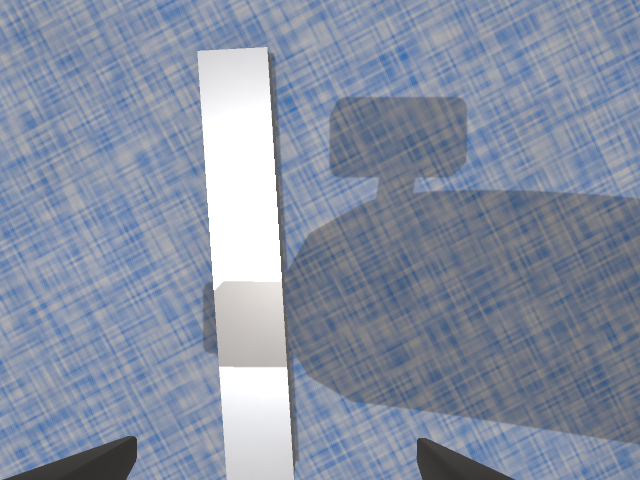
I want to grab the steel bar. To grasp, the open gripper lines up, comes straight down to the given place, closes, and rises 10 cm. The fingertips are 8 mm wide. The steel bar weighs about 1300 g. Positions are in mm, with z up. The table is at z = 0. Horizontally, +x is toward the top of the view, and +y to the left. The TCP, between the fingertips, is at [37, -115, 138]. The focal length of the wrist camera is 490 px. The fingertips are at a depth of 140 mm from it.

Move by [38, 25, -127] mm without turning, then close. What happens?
It's held firmly, and lifts cleanly.
